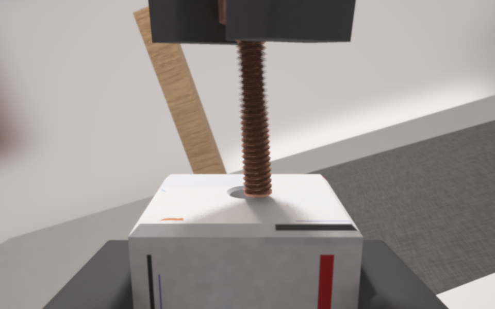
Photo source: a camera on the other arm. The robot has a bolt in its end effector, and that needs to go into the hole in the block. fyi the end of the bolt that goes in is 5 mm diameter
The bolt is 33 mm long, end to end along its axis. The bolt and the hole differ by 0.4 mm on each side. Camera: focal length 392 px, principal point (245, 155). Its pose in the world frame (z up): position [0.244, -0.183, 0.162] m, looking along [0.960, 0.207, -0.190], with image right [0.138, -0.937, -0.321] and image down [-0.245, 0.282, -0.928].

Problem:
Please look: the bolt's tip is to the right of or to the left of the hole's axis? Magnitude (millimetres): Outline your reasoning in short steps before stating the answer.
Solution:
Leading end at (258, 193), hole at (246, 191)
Gap along the axis ≈ 0.7 mm
Pushed straight in, it lands at (257, 197)
Its miss has a component of 11.8 px to the right
Scale that way ≈ 5.77 px/mm
Offset = 11.8 / 5.77 = 2.0 mm
Answer: Right, 2.0 mm
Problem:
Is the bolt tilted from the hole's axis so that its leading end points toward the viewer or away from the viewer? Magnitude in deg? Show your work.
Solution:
If it were straight, the bolt would be seen about 70° from end-on
It's seen about 74° from end-on
Its tail end leans 74 - 70 = 4° away from the viewer, so its leading end points toward the viewer
Answer: Toward, 4°
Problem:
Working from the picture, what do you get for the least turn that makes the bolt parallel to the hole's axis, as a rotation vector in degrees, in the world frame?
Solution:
[3, -3, -1]
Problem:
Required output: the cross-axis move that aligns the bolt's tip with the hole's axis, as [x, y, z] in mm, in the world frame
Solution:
[2.7, 2.3, 0.8]
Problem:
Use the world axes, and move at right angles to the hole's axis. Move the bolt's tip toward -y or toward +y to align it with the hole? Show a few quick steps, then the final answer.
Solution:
Move to the right ≈ -2.1 mm, along [0.12, -0.94, -0.32]
Move away from the viewer ≈ 3.0 mm, along [0.99, 0.11, 0.04]
y: -2.1 × -0.94 + 3.0 × 0.11 = 2.3 mm
Answer: +y
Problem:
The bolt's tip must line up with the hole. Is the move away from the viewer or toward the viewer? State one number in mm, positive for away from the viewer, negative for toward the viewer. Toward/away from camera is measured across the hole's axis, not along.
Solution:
3.0
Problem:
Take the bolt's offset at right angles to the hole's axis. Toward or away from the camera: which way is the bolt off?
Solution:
Toward the camera
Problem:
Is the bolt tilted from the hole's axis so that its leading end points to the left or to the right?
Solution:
Right
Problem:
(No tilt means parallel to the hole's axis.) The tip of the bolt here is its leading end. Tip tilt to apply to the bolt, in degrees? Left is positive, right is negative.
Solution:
+3°
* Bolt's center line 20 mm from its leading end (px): (252, 73)
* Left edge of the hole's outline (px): (229, 191)
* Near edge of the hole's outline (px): (245, 197)
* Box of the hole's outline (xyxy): [229, 186, 262, 197]
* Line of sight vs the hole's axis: 70°
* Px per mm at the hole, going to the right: 5.6
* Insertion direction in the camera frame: [0.00, 0.97, 0.25]
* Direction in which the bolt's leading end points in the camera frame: [0.05, 0.98, 0.19]
